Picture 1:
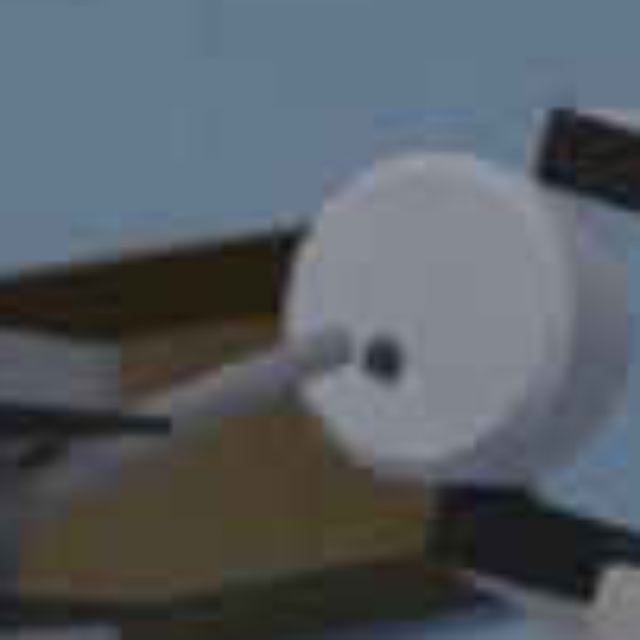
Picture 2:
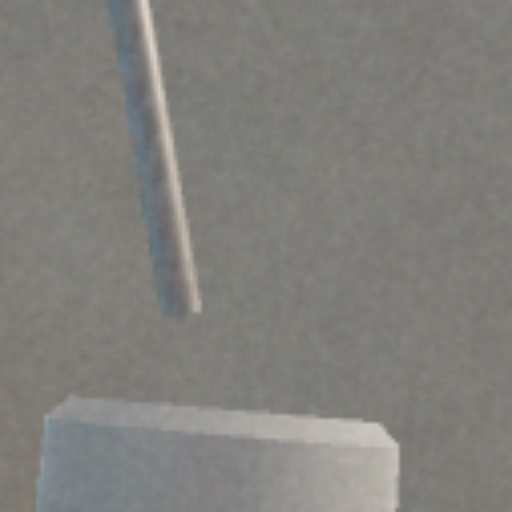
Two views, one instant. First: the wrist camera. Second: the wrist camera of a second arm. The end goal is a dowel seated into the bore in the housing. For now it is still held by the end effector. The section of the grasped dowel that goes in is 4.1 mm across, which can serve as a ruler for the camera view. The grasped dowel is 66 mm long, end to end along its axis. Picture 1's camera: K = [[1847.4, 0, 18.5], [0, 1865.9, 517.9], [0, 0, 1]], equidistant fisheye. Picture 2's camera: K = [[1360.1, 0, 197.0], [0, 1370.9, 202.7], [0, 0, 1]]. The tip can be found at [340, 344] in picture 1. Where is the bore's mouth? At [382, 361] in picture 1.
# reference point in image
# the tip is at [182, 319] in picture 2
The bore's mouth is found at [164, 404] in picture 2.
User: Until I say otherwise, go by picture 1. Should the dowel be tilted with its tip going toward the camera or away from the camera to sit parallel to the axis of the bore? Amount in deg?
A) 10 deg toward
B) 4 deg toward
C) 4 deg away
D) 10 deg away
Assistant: B

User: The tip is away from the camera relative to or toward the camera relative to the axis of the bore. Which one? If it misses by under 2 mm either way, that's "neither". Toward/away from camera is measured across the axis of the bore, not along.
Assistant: neither

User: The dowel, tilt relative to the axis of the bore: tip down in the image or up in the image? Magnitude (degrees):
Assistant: 16 deg up

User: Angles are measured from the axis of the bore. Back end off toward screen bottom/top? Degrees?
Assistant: Toward screen bottom, 16°

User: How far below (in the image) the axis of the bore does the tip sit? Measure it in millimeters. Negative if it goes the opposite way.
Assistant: -1.1

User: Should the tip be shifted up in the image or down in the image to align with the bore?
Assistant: down
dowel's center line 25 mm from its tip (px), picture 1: [204, 403]
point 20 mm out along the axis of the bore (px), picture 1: [277, 346]
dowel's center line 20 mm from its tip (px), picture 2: [147, 116]
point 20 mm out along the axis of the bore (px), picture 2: [182, 198]
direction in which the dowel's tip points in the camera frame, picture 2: [0.17, 0.98, -0.03]
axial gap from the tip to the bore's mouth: 8.3 mm
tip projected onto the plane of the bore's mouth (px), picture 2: [175, 405]
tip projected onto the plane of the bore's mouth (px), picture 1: [381, 350]
